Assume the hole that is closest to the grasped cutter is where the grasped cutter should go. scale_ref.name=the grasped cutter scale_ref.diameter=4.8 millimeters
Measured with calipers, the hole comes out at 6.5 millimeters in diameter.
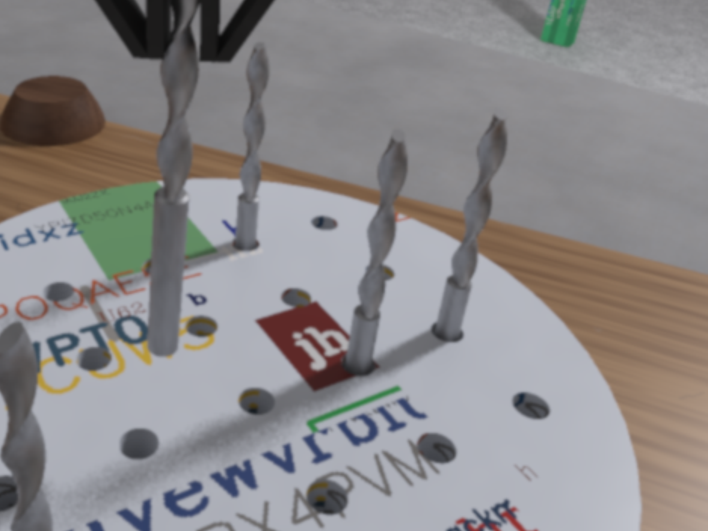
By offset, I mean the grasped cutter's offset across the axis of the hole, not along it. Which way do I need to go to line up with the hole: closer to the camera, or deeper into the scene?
Closer to the camera.
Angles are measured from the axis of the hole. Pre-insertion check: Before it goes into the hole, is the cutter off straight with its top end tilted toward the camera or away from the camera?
Its top end is tilted 2.5° toward the camera.
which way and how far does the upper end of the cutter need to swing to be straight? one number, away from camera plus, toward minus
+2.5°
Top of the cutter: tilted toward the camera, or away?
Toward
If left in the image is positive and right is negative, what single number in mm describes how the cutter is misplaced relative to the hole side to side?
-3.7 mm
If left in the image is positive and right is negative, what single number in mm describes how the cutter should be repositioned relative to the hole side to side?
+3.7 mm
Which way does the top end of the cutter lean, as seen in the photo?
Right
